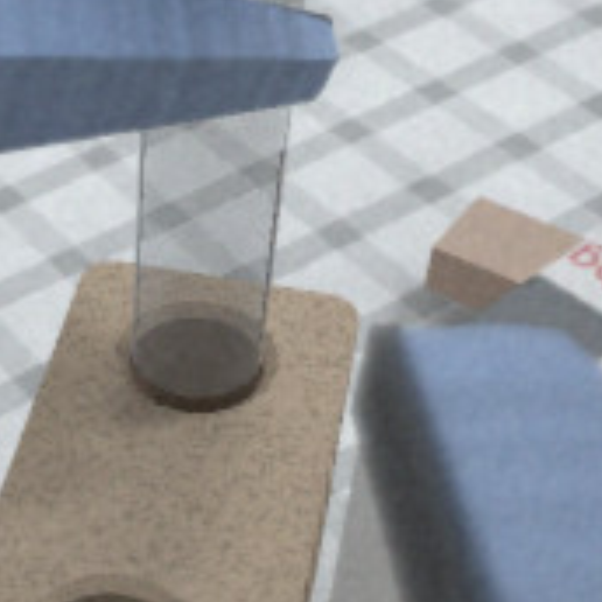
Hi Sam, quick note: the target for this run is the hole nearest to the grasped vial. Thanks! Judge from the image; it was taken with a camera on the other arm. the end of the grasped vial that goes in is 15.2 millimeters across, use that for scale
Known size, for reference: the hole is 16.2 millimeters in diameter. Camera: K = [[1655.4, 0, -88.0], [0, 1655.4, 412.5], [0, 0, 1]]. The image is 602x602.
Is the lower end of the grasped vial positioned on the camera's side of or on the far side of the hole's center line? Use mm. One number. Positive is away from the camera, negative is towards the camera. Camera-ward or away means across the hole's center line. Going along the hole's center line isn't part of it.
-2.6

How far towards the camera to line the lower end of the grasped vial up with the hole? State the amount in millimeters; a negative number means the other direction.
-2.6

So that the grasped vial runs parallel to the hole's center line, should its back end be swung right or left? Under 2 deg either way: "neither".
neither

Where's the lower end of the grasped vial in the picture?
(196, 356)

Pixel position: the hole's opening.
(196, 355)

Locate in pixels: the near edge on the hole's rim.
(192, 403)

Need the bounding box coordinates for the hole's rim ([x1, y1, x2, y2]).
[128, 309, 265, 403]

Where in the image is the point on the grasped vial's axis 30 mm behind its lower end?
(212, 152)

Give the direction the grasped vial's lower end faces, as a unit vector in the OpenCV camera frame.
[0.07, 0.69, 0.72]

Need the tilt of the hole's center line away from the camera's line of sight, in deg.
46 deg

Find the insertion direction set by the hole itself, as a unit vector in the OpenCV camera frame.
[0.07, 0.69, 0.72]

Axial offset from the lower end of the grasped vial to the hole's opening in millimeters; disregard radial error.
2.4 mm

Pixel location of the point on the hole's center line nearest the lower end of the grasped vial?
(197, 341)

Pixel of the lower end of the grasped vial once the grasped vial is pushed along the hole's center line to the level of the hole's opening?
(195, 370)
